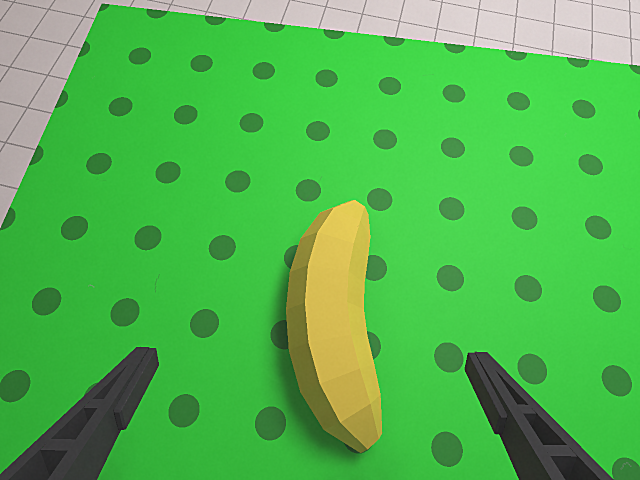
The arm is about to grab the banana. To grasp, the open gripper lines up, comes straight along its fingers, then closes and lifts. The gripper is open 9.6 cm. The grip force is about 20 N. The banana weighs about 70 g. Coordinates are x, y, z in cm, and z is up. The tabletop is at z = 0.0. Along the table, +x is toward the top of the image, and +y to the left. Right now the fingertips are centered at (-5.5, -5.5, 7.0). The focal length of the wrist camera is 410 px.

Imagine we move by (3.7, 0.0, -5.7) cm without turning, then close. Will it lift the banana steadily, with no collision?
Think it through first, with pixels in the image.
Open fingertips: (212, 287) and (414, 290)
Their height above the table: 1.2 cm
Way in: clear.
The fingers overlap it by 3.0 cm from their tips.
Width at the pads: 3.5 cm
Once gripped, the pads press on it head-on.
Weight: about 70 g
Center of mass: (333, 309)
The pads can hold that.
Answer: Yes.
